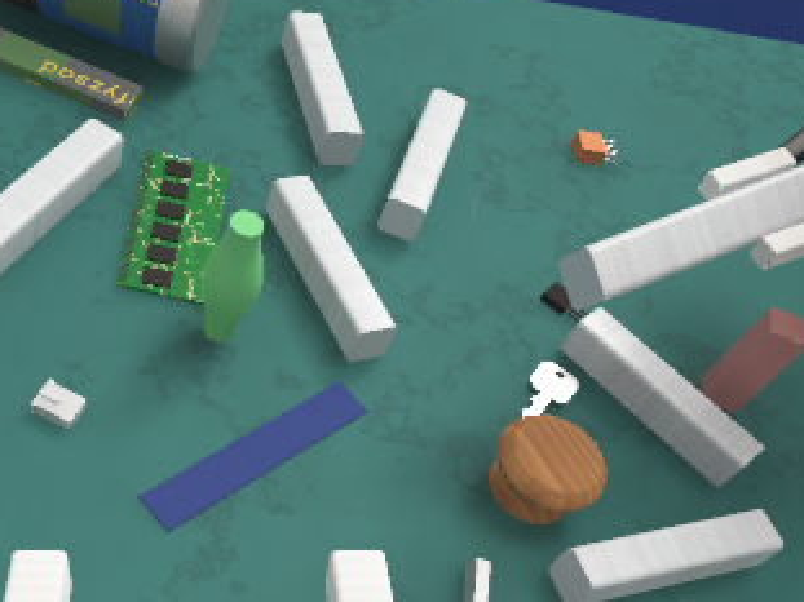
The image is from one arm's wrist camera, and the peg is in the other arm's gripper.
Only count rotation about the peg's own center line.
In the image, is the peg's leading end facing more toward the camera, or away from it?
Toward

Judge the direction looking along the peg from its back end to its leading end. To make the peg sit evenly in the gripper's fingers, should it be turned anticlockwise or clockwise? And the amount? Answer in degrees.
Clockwise, 28.2 degrees

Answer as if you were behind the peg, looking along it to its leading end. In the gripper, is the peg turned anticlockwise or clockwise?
Anticlockwise
